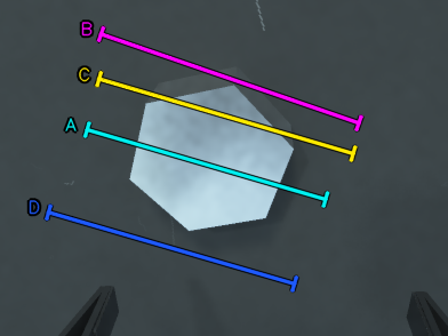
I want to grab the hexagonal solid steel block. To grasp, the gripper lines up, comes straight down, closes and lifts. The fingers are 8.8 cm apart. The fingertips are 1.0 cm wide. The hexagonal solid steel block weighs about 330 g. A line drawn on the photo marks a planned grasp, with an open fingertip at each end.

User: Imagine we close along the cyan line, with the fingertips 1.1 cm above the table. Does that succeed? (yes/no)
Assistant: yes
